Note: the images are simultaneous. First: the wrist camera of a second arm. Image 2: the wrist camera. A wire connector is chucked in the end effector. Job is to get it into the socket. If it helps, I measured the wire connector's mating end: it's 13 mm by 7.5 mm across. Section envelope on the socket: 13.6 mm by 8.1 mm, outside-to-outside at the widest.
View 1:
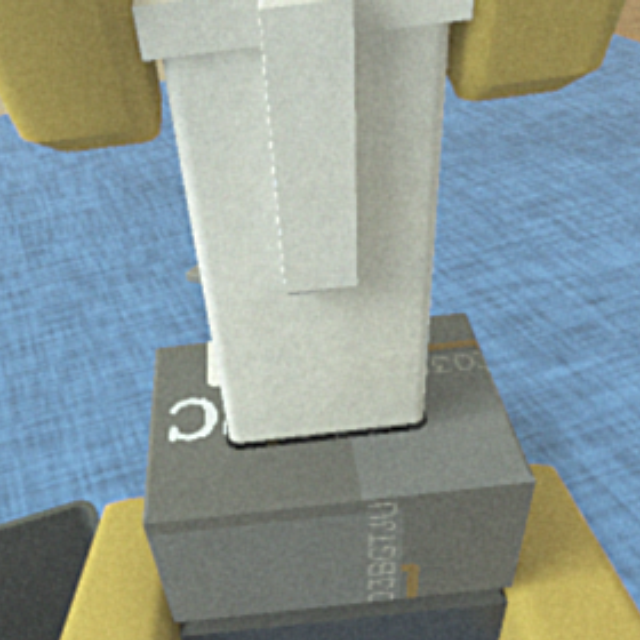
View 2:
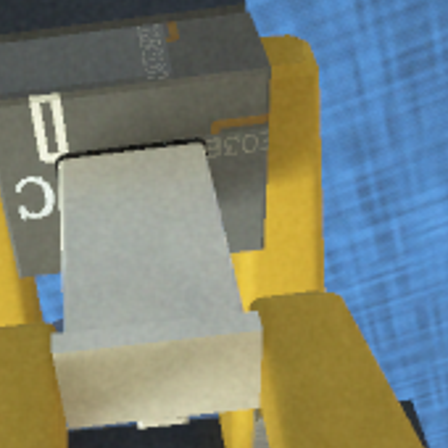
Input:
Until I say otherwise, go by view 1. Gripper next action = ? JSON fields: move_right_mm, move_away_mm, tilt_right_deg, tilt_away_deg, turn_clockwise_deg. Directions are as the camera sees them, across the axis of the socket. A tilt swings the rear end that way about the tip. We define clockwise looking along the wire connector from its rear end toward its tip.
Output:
{"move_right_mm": 0.0, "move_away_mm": 0.0, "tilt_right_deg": 0, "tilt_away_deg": 0, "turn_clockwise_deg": 0}

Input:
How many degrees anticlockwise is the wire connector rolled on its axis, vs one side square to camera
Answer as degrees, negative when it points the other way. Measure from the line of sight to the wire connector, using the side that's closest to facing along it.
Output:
4
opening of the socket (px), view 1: [321, 402]
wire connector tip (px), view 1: [321, 401]
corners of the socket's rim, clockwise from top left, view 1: [224, 379], [408, 358], [430, 429], [226, 451]
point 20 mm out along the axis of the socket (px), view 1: [302, 85]
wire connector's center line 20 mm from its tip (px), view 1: [302, 82]
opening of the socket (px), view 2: [133, 184]
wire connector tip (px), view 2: [133, 185]
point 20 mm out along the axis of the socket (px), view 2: [153, 334]
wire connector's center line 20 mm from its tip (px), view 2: [153, 335]
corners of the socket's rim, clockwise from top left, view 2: [53, 154], [207, 136], [208, 212], [65, 229]
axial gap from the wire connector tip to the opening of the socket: 0.1 mm
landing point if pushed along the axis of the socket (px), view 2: [133, 184]
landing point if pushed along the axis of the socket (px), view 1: [321, 402]
